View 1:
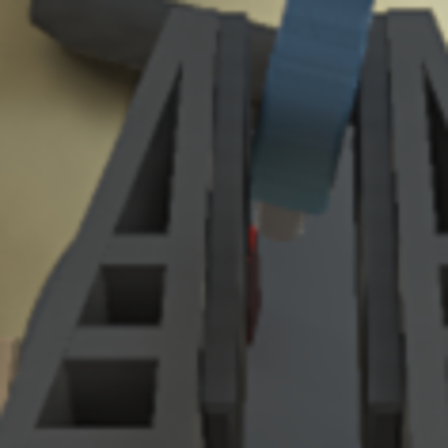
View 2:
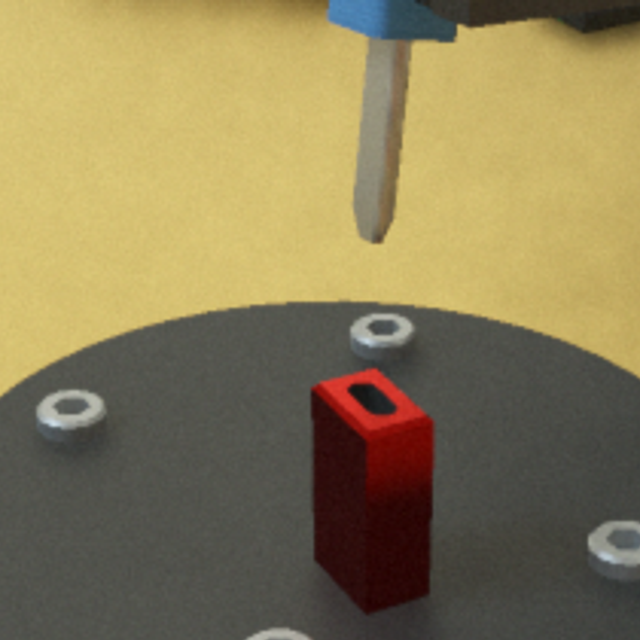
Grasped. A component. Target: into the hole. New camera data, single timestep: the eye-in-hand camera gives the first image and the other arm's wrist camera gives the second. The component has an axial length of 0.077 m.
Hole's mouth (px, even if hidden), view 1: (212, 238)
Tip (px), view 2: (370, 240)

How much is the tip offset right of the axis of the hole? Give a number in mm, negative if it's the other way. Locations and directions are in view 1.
5.7

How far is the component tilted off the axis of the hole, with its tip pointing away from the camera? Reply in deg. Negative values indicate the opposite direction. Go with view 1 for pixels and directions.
13

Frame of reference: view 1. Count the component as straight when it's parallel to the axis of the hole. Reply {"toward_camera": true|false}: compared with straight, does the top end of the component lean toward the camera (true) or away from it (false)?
{"toward_camera": true}
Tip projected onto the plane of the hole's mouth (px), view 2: (369, 340)
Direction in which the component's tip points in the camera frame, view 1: [-0.10, 0.45, 0.89]
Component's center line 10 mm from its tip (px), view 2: (386, 78)

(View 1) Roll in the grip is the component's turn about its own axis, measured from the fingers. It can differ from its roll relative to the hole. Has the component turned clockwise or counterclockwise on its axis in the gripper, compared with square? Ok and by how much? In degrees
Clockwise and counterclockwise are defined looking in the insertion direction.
Clockwise, 12 degrees

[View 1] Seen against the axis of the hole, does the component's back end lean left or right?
Right
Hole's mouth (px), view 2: (372, 398)

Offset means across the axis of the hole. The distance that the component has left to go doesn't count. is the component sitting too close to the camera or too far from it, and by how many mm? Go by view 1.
too close to the camera, 5.1 mm

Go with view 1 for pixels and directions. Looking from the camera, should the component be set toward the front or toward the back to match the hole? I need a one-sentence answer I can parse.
It should be set toward the back.
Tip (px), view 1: (275, 235)

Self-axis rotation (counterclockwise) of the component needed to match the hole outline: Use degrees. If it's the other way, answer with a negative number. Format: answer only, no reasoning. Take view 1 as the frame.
2
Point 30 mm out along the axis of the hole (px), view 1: (192, 17)
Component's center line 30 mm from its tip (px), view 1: (313, 73)
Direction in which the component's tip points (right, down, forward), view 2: [-0.11, 0.89, 0.44]
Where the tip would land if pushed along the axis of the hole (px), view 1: (277, 281)
